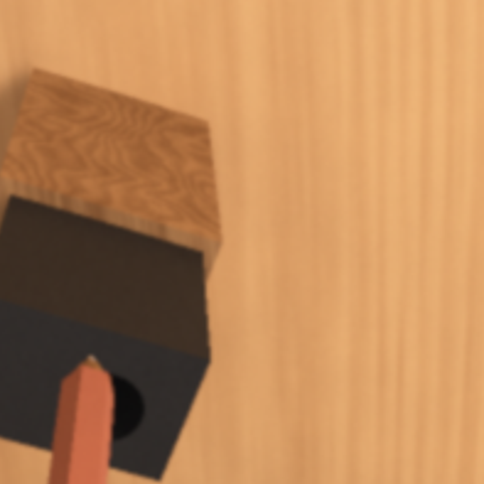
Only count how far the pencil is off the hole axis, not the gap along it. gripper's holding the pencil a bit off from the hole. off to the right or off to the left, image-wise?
to the left

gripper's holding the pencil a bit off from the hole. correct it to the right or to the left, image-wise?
to the right

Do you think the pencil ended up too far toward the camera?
Yes

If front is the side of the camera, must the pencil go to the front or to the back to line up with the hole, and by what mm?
To the back, 32 mm.

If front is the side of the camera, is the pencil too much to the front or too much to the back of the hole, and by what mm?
Too much to the front, 32 mm.

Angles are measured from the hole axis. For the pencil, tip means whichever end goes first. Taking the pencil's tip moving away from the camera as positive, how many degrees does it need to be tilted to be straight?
-3°
